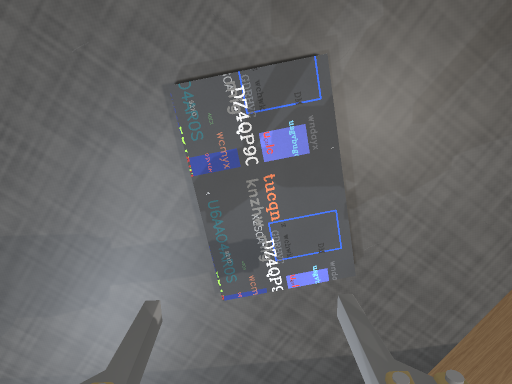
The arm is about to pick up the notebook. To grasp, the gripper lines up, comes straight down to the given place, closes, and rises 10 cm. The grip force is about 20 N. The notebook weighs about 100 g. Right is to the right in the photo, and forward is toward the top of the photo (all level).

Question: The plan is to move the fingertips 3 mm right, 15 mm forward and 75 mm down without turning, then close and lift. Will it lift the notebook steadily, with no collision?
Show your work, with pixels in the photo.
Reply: Open fingertips: (193, 214) and (312, 211)
Their height above the table: 7 mm
Way in: a finger hits the notebook at (323, 205).
Answer: No.

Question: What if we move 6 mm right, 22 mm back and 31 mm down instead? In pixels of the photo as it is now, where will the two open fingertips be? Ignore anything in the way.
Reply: (190, 310) and (330, 306)

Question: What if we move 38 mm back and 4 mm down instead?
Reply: (170, 378) and (329, 372)

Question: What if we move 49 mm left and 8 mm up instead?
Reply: (26, 325) and (215, 319)

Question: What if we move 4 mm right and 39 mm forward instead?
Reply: (163, 221) and (353, 216)

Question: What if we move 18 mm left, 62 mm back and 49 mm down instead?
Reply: (158, 351) and (279, 347)

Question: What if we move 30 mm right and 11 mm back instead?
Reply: (236, 332) and (406, 326)

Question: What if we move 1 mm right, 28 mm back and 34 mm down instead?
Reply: (182, 318) and (319, 313)

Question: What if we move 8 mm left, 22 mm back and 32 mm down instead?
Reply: (163, 310) and (303, 306)
